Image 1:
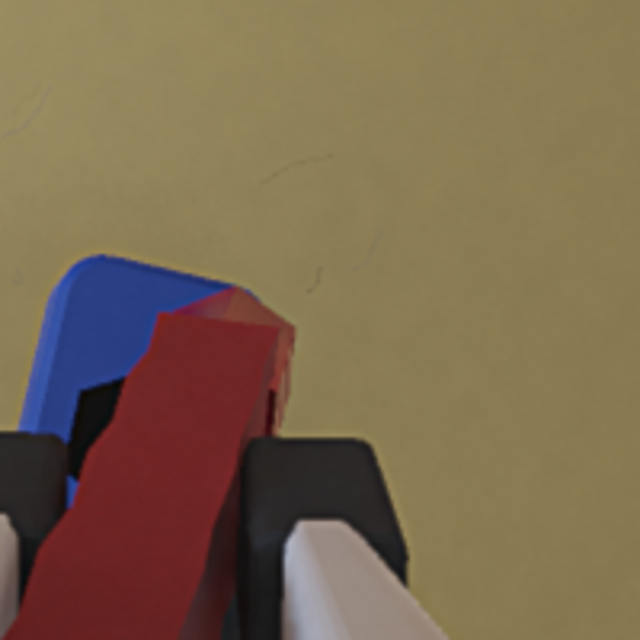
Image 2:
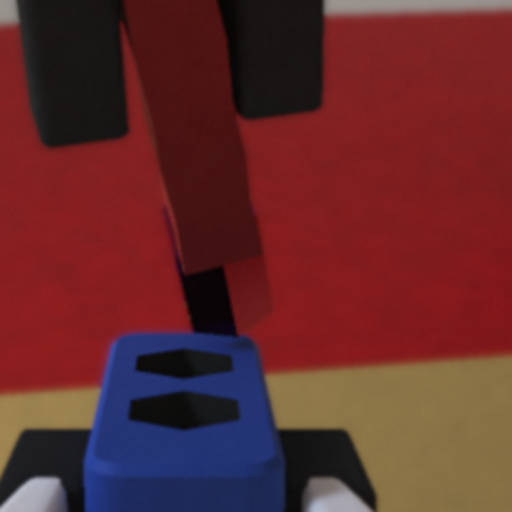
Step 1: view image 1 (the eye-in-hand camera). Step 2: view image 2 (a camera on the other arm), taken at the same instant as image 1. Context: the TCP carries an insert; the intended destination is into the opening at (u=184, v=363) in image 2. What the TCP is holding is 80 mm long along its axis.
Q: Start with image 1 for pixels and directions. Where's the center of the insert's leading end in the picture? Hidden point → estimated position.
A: [231, 351]

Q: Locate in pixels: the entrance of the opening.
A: [136, 444]

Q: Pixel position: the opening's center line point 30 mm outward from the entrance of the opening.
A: [179, 443]

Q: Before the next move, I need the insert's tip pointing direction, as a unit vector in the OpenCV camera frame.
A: [0.15, -0.29, 0.95]

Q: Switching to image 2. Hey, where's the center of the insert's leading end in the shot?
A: [228, 309]

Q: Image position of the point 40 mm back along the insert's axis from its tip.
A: [174, 45]

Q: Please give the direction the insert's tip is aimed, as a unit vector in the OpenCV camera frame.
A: [0.18, 0.75, 0.64]

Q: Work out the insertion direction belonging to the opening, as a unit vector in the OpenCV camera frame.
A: [0.00, 0.97, 0.24]

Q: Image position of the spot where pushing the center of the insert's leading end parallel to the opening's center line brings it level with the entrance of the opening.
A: [228, 343]

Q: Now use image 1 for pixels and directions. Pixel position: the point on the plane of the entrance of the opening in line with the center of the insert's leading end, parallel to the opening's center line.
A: [223, 353]

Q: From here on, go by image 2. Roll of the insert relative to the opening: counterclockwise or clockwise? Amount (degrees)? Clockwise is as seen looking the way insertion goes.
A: Counterclockwise, 8 degrees

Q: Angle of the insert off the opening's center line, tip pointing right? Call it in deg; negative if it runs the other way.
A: 10

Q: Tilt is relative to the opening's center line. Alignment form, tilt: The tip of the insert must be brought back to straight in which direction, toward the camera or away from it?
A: The tip must be brought back 27° toward the camera.

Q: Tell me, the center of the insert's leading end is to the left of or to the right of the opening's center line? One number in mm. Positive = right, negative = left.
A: 5.9

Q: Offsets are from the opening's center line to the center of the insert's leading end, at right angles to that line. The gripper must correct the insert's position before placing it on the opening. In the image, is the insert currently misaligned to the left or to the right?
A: To the right

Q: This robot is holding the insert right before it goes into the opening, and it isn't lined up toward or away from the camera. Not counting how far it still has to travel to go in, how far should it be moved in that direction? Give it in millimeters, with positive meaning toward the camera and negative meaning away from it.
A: +10.0 mm

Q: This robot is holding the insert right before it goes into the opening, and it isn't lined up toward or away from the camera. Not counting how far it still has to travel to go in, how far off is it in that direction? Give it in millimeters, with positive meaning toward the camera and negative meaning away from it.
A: -10.0 mm

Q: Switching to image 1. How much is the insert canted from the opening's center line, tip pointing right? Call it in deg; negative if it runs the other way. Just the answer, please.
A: 16
